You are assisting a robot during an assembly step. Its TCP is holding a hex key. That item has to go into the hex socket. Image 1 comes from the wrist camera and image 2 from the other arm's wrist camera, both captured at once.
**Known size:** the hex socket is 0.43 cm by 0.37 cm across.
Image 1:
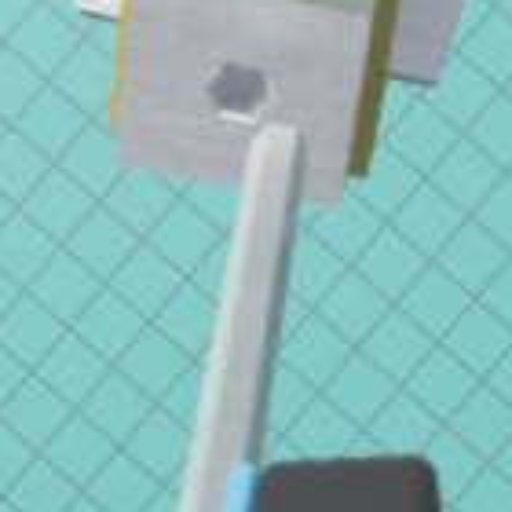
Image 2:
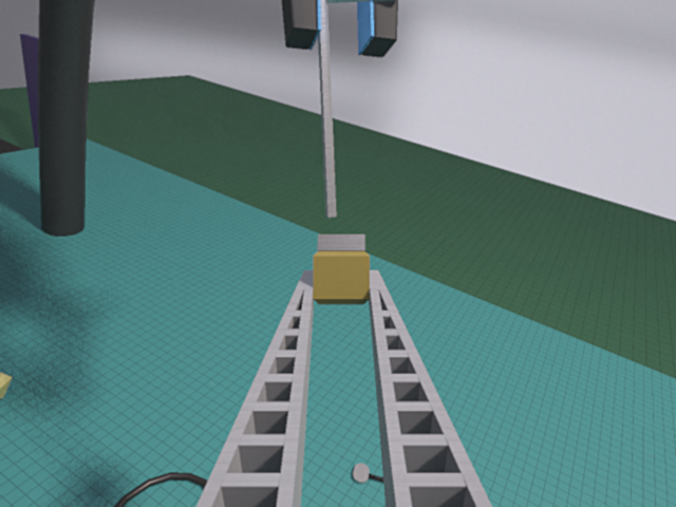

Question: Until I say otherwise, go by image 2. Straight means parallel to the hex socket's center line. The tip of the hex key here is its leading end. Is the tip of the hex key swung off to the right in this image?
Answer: Yes.
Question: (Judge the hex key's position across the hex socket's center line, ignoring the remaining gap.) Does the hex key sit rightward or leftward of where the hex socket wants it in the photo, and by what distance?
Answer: Leftward, 3.6 mm
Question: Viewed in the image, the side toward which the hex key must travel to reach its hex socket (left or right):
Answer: Right
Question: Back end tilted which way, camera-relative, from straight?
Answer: Toward the camera.
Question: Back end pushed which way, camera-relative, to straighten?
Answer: Away from the camera.
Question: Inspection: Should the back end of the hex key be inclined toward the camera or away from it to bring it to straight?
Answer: The back end should be inclined 9° away from the camera.
